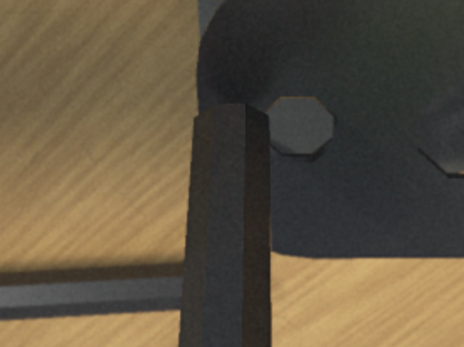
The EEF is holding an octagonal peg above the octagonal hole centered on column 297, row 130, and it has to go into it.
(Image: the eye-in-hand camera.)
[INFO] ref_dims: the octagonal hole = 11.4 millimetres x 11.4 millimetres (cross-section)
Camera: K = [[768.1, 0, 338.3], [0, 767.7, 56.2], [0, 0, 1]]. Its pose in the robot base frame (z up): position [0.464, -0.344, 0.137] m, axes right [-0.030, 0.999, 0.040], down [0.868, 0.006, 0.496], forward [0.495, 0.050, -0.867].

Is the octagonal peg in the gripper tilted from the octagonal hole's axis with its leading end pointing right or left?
left
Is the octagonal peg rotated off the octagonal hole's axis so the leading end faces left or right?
left
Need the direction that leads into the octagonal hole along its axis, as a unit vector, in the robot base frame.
[0.00, 0.00, -1.00]
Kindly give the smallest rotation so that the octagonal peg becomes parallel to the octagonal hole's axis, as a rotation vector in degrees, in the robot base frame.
[2, -20, 0]
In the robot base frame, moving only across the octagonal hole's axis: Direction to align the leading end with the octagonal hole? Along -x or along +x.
+x
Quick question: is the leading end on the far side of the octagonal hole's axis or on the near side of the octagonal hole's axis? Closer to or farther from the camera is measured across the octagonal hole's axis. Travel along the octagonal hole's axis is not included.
near side
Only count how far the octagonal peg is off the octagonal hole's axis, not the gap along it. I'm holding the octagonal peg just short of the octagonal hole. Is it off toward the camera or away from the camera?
It's off toward the camera.
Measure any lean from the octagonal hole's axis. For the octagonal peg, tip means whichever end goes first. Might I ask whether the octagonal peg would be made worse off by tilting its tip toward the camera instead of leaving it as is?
Yes
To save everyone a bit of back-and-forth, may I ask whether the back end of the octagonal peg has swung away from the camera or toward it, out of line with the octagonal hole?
Away
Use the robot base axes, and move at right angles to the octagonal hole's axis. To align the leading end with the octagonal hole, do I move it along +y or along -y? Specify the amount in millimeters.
+y, 9.4 mm
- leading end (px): [232, 125]
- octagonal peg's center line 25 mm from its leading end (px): [227, 290]
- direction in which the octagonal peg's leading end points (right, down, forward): [-0.06, -0.77, 0.64]
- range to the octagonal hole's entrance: 12.3 cm
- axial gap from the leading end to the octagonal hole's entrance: 7.5 mm
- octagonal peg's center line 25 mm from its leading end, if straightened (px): [215, 247]
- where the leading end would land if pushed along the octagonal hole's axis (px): [236, 97]
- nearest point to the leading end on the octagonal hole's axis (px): [297, 159]
